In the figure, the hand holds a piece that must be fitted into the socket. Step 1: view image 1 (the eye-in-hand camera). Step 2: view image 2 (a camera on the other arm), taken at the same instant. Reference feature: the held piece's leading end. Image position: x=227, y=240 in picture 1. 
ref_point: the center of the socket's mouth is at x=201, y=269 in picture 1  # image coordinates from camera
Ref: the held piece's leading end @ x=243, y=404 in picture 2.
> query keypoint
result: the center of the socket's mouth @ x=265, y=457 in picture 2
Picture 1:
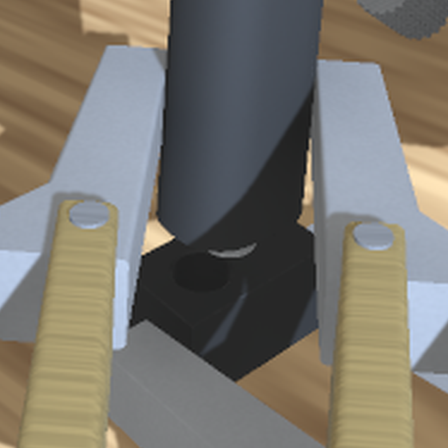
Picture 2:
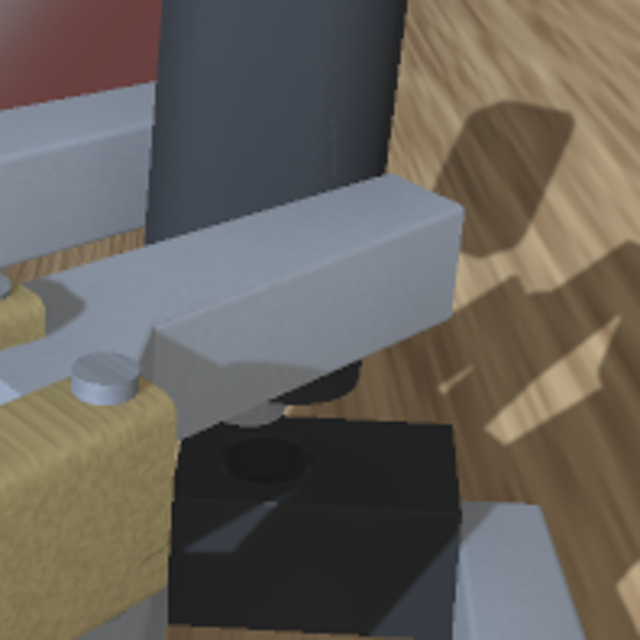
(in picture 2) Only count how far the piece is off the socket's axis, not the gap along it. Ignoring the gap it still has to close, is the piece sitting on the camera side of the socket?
Yes
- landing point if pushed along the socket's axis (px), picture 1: x=225, y=301
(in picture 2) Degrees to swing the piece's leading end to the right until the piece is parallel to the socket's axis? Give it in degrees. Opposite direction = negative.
4
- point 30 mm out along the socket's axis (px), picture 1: x=206, y=105
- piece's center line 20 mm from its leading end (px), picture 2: x=261, y=227
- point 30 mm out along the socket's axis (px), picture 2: x=274, y=206
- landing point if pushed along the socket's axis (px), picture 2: x=241, y=497
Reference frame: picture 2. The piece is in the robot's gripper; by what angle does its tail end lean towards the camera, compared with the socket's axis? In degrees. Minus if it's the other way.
0
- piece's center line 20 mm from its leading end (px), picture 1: x=237, y=122
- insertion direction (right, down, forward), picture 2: [-0.03, 0.94, 0.34]
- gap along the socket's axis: 11 mm
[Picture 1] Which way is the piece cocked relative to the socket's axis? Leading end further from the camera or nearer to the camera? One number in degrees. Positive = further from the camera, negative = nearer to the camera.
-3
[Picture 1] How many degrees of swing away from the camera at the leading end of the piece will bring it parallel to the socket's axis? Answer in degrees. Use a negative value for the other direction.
3
